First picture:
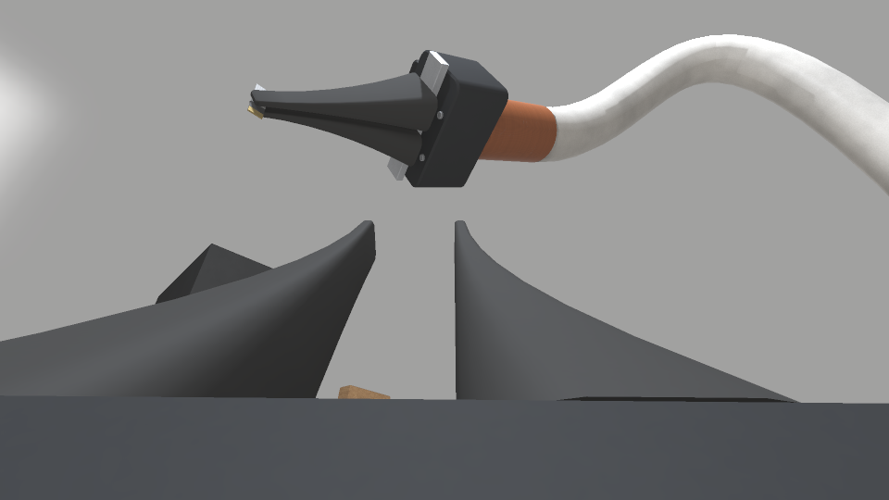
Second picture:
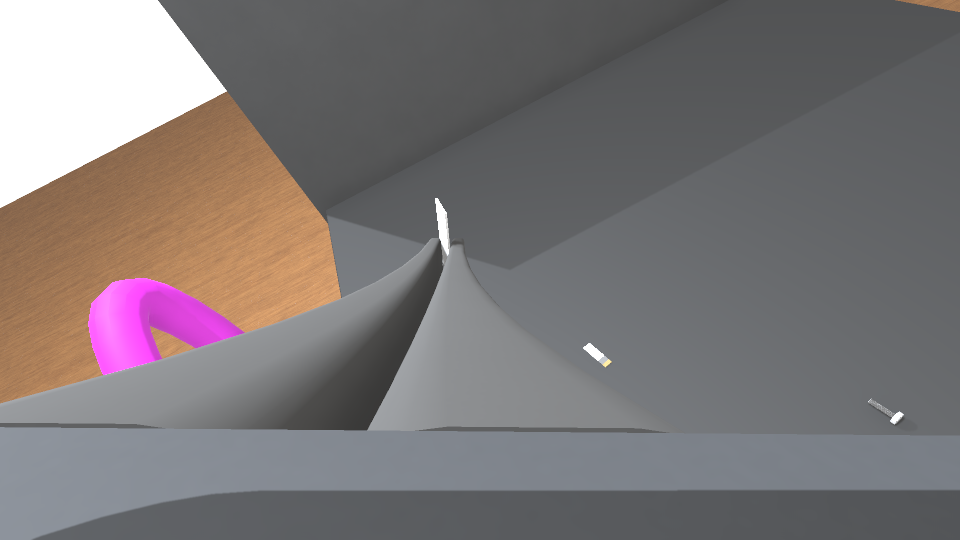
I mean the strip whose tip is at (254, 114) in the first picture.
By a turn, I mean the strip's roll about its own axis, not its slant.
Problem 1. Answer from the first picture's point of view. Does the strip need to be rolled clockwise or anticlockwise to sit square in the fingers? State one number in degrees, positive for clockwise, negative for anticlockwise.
-22
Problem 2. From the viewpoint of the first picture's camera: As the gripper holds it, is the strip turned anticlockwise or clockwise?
clockwise
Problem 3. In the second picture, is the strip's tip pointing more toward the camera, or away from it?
away
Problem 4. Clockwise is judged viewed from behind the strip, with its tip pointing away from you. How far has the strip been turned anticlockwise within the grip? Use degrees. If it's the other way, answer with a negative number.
+22
